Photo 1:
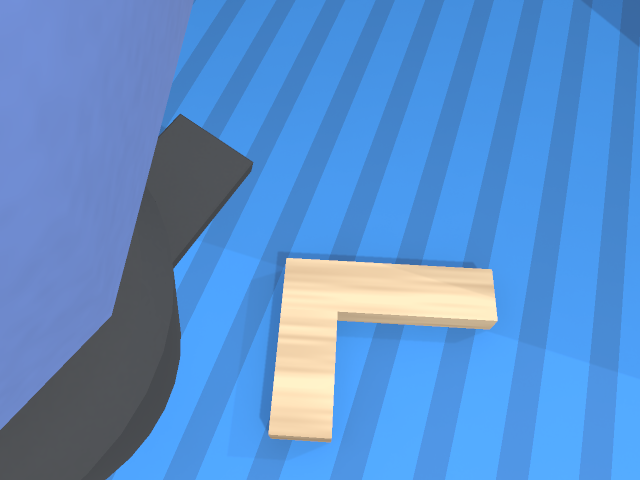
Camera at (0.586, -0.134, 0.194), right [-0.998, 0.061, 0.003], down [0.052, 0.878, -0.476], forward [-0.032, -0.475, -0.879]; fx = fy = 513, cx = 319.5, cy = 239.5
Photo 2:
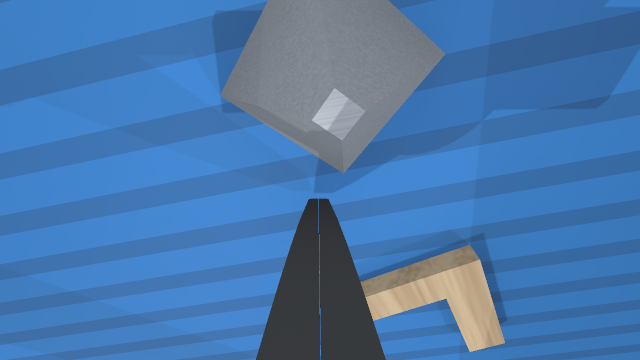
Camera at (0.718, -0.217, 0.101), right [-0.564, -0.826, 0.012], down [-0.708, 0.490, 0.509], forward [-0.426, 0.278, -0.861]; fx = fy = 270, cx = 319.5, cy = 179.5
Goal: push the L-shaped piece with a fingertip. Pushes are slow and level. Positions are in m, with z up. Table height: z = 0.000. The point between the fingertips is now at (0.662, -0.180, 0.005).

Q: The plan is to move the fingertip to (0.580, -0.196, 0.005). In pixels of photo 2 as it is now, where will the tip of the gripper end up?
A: (428, 289)

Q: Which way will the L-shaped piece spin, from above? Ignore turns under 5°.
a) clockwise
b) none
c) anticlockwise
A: b

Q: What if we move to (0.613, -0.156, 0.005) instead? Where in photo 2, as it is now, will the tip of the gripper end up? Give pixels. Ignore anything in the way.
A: (333, 284)
